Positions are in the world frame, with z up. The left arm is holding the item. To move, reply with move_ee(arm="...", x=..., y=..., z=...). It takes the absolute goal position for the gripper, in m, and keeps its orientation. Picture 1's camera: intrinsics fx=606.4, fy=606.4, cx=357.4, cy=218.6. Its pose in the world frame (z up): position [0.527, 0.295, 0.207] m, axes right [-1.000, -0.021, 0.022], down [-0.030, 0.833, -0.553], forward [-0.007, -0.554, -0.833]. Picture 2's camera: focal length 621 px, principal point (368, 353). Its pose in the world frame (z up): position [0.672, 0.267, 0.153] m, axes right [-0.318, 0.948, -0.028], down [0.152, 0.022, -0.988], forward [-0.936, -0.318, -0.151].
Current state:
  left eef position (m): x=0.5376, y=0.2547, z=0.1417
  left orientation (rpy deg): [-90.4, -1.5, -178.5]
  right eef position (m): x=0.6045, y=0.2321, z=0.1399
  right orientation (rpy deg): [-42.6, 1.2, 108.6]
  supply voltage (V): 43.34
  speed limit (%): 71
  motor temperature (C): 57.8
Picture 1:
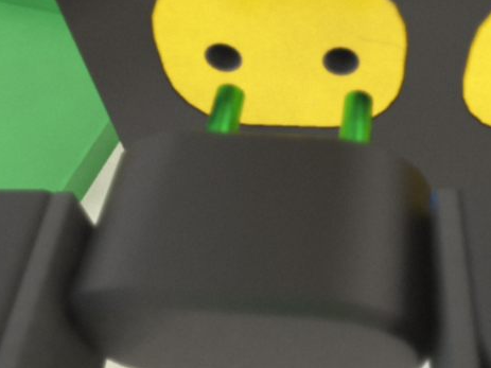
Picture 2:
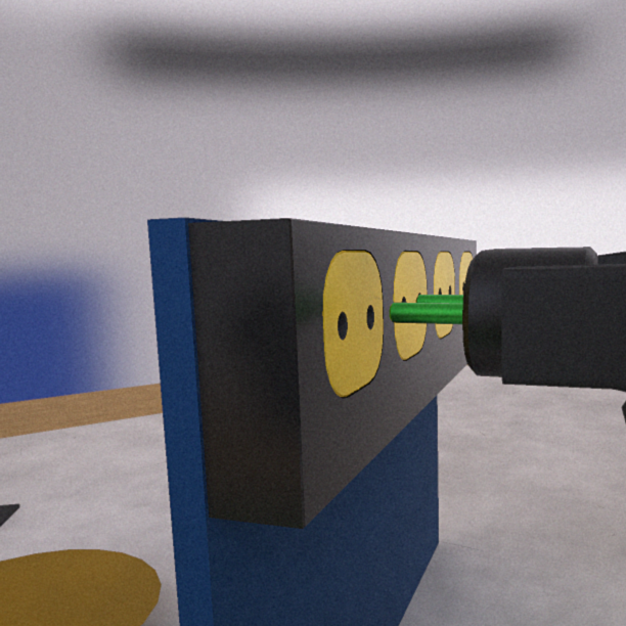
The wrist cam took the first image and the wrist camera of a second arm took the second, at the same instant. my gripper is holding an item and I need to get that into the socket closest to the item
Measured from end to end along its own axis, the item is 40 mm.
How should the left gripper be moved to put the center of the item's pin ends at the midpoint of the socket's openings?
move_ee(arm="left", x=0.5406, y=0.2441, z=0.1389)
